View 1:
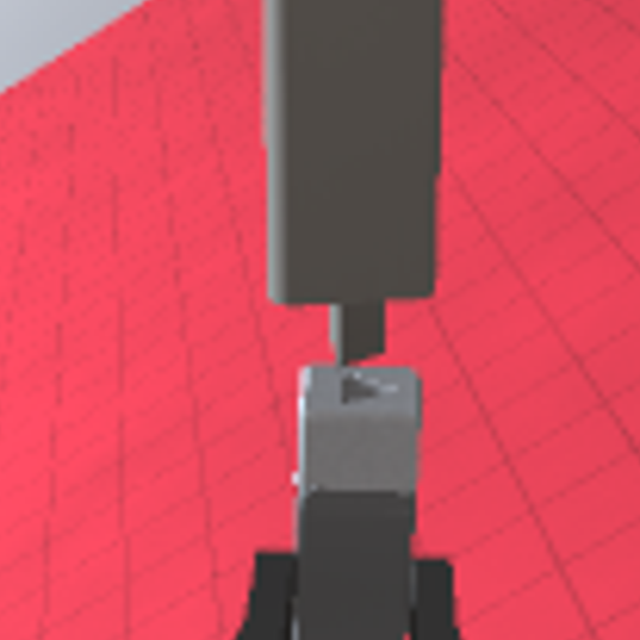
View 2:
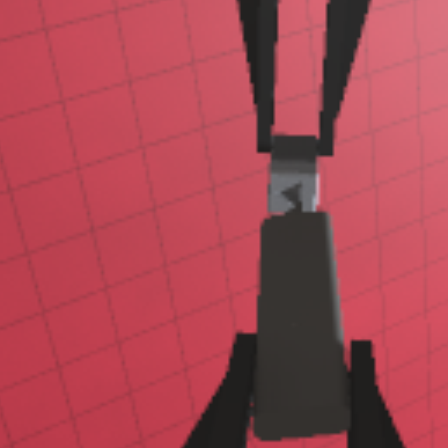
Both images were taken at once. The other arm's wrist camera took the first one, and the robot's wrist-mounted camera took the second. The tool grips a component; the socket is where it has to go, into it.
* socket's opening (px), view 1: (361, 388)
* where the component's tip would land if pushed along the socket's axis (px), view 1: (351, 369)
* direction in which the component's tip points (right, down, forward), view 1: [-0.01, 0.90, 0.43]
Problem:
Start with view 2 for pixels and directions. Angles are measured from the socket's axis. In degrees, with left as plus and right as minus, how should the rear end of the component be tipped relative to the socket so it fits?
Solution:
+1.7°
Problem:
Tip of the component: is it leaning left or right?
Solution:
Left.
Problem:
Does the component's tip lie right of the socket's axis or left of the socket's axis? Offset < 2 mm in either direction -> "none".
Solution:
none
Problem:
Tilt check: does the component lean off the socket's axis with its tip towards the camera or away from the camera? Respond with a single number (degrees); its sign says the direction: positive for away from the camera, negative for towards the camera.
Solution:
-1.8
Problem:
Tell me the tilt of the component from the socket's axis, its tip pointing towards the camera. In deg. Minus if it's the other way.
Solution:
1.8
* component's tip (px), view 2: (296, 212)
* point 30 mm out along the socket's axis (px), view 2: (288, 265)
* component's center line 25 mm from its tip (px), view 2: (298, 277)
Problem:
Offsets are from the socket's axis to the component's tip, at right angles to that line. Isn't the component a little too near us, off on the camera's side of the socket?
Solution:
No
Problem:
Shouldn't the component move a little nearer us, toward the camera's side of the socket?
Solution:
Yes
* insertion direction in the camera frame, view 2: [0.02, -0.43, 0.90]
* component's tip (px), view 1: (351, 356)
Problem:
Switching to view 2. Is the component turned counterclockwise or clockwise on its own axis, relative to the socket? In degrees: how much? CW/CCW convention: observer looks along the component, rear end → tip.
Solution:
Hard to tell from this view: somewhere between 14.0° clockwise and 22.0° counterclockwise. I'd look again from closer, or from another side.
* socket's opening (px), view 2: (292, 194)
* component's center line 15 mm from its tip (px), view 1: (353, 164)
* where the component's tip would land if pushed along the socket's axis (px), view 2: (296, 210)
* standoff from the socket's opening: 1.1 mm
